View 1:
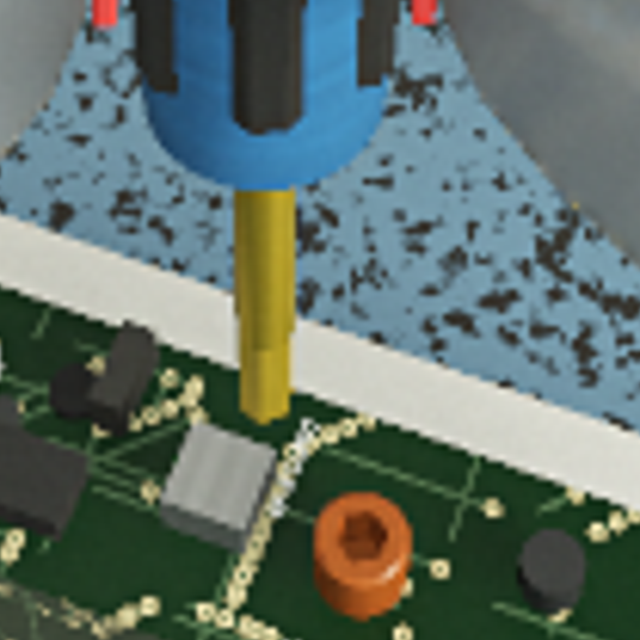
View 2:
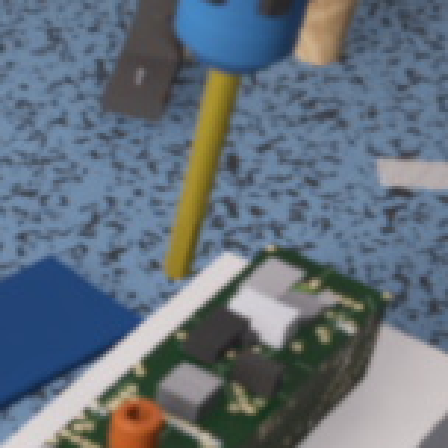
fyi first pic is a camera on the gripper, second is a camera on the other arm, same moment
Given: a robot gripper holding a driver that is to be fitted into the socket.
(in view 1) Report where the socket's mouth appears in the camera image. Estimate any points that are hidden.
[361, 536]

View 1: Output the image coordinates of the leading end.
[265, 399]

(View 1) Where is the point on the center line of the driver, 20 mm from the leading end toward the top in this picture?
[264, 243]

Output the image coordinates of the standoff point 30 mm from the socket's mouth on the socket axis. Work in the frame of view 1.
[368, 350]

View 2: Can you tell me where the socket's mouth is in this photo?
[138, 413]

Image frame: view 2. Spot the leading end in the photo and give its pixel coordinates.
[175, 272]

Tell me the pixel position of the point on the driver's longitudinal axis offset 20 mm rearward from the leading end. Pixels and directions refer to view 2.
[206, 152]

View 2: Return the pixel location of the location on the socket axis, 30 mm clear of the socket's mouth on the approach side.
[167, 246]

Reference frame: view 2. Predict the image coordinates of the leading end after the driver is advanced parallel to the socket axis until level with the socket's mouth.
[155, 384]

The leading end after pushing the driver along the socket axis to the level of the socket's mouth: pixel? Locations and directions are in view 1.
[268, 524]

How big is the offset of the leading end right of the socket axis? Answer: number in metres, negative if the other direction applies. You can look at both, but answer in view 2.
+0.0018

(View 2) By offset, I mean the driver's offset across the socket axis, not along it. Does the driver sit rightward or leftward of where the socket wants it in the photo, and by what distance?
Rightward, 1.8 mm

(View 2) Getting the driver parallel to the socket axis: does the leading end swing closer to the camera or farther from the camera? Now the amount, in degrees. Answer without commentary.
1 degree closer

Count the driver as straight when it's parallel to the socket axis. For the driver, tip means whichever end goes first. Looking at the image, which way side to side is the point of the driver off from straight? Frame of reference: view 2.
Left

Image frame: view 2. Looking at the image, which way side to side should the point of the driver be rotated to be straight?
Right

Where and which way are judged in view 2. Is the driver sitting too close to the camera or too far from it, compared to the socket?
Too far

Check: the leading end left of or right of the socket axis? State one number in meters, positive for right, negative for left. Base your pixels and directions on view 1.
-0.0075

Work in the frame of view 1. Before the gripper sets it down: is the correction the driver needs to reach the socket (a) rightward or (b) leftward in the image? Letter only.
a
